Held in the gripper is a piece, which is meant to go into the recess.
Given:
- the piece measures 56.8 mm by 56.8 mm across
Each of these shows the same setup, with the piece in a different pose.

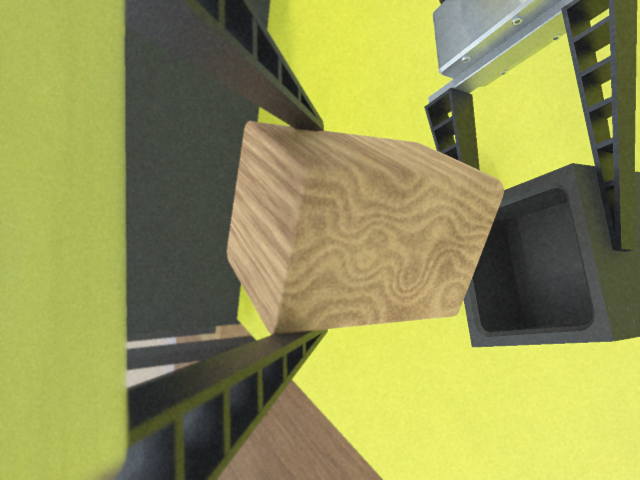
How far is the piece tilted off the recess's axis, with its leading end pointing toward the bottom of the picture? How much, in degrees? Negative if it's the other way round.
0
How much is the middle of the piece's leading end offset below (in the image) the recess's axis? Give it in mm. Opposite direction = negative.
-17.7
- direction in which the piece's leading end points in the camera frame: [0.88, 0.00, 0.47]

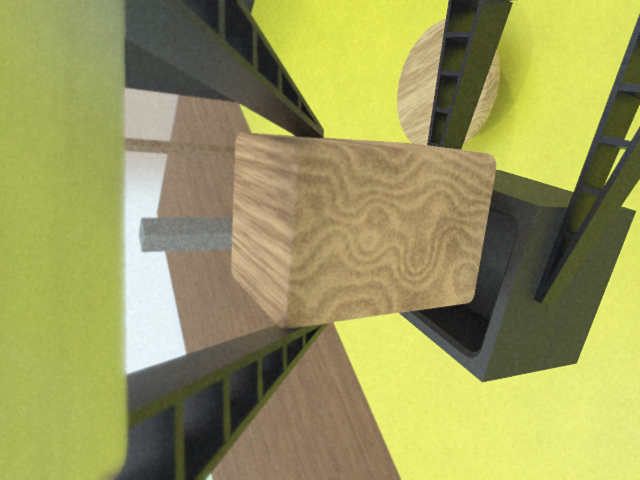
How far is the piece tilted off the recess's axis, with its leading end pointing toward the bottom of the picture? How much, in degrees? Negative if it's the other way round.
-2
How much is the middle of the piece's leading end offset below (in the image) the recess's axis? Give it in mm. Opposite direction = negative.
-18.8
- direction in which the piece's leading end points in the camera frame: [0.89, -0.04, 0.46]
